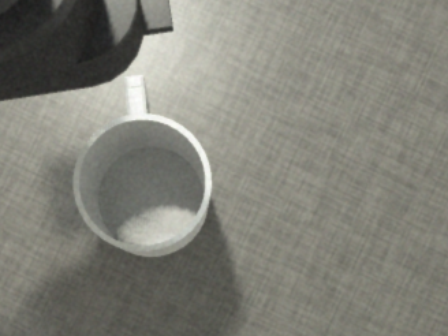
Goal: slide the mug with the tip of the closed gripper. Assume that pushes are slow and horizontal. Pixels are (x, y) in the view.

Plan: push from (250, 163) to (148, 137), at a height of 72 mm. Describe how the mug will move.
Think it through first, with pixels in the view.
In the view, it goes mostly left.
The center of mass is at (147, 184). Projected to the push's height, it's at (143, 176).
The push's line passes above the center of mass.
Pushing left, above the center of mass, turns it counterclockwise.
Answer: It slides, and turns counterclockwise by about 25° (seen from above).
